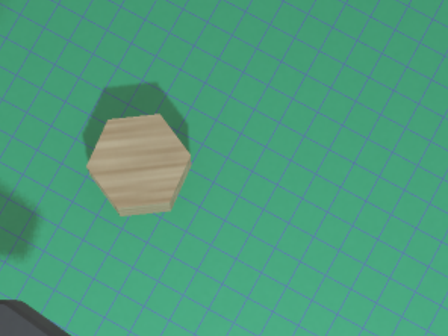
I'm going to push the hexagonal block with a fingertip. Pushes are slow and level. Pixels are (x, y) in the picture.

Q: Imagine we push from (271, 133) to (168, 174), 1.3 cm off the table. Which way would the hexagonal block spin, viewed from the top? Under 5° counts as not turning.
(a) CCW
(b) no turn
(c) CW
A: c
